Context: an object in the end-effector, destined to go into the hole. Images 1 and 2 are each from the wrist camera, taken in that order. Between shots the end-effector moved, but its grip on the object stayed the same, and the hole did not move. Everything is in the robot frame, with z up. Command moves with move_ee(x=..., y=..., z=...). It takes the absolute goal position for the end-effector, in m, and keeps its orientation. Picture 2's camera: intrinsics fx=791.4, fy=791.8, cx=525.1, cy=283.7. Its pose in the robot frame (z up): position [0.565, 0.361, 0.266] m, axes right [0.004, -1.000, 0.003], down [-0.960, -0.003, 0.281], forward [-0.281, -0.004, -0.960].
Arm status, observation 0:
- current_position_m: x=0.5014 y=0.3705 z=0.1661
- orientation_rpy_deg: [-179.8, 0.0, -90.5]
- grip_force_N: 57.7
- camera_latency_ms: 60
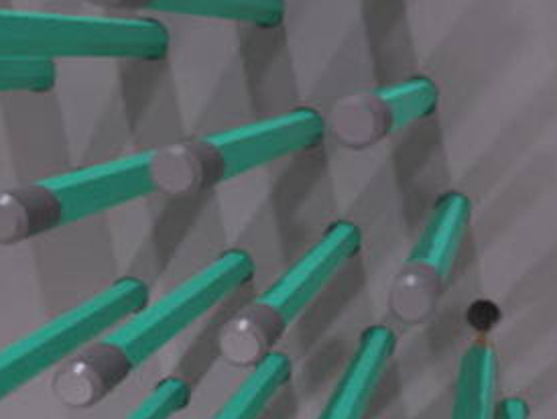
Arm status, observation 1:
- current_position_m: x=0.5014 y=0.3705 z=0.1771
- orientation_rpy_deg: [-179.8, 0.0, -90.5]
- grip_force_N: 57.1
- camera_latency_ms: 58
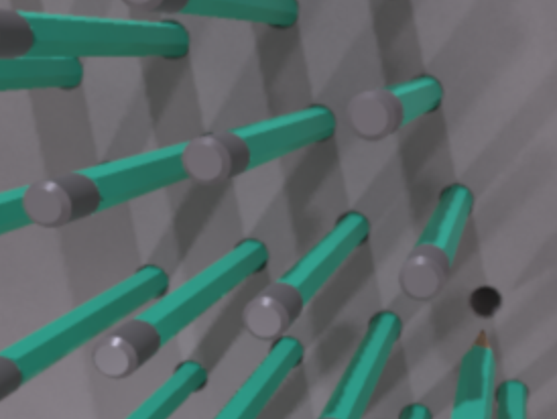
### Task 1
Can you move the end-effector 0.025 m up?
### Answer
move_ee(x=0.5014, y=0.3705, z=0.2021)

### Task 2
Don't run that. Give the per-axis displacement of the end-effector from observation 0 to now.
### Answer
x=0.0000 y=0.0000 z=0.0110
